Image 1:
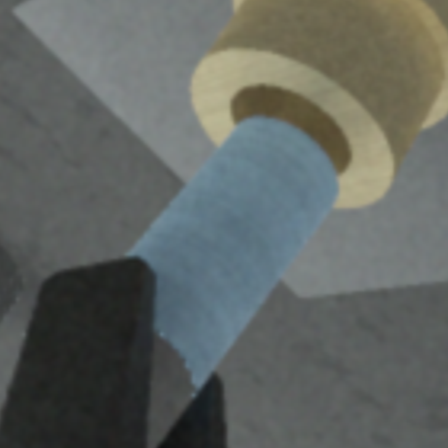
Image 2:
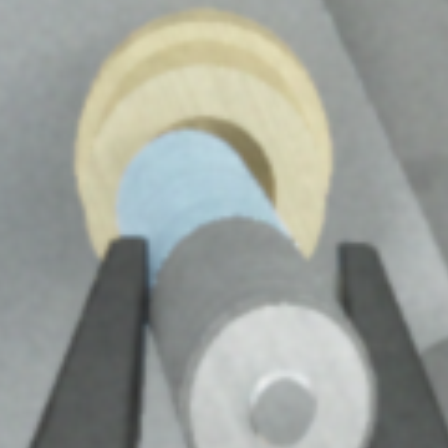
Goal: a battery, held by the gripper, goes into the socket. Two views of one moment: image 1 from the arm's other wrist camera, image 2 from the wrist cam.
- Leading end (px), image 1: (285, 165)
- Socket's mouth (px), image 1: (290, 133)
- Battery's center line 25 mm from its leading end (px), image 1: (165, 317)
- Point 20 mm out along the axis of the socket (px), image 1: (206, 268)
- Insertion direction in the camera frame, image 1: [0.45, -0.77, 0.44]
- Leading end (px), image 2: (184, 203)
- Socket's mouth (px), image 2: (204, 192)
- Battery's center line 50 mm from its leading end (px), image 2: (280, 404)
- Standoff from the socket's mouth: 0.30 cm
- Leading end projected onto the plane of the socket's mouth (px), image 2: (184, 194)
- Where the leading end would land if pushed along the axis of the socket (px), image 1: (297, 146)
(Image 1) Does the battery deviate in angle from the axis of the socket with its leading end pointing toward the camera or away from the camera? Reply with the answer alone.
Away
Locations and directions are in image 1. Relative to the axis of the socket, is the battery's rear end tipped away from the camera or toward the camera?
Toward
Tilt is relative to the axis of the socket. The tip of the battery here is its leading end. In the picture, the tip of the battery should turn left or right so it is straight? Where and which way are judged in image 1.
left
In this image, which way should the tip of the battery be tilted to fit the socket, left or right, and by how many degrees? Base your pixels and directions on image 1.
Left, 6 degrees
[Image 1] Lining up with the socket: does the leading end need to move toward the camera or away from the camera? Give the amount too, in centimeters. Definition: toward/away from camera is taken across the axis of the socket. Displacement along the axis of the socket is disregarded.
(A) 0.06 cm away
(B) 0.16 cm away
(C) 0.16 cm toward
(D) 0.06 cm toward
C
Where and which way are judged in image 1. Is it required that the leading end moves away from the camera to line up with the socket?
No
